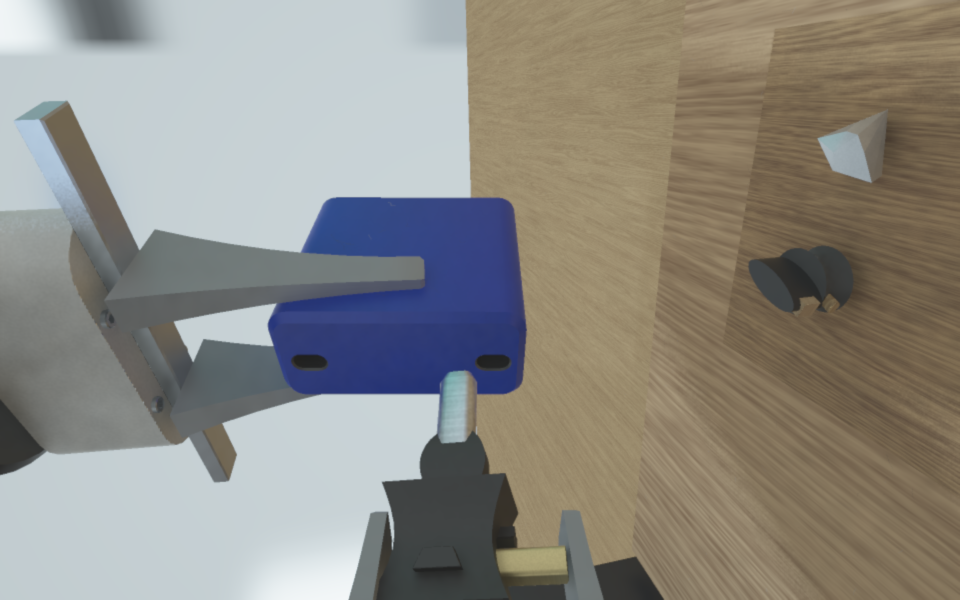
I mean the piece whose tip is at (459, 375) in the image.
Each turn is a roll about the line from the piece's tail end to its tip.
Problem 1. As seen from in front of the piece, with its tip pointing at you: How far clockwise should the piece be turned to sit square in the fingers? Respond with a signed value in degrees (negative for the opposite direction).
-10
